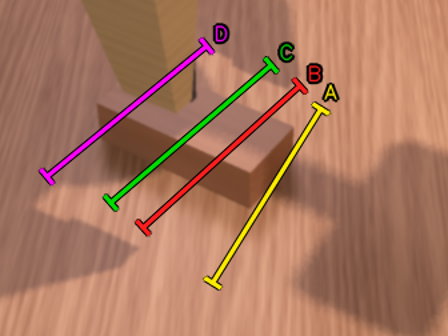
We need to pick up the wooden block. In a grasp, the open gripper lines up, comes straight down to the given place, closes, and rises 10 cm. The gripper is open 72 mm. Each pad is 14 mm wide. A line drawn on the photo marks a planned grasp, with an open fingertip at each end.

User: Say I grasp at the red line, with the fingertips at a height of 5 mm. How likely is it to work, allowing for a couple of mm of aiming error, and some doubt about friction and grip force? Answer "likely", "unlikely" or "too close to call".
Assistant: likely
